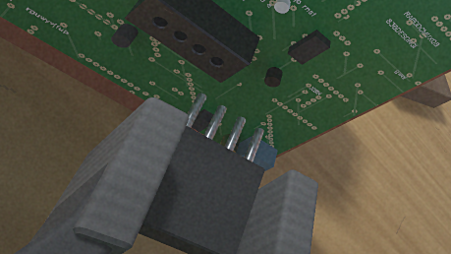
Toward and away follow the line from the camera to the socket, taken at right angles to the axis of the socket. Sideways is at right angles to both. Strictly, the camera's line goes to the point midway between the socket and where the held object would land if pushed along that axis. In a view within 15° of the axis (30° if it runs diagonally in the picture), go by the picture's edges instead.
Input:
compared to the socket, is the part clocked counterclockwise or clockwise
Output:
counterclockwise
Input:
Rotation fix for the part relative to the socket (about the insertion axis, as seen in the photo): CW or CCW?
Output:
CW
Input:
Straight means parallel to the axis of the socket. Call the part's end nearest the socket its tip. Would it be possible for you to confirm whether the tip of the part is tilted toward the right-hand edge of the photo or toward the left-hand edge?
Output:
It is tilted toward the right-hand edge.
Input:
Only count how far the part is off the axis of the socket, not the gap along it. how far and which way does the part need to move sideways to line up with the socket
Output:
14.5 mm left
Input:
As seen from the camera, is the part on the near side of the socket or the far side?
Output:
far
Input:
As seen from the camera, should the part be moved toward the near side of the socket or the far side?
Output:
near
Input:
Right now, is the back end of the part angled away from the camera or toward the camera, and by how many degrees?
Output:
Away from the camera, 6.0 degrees
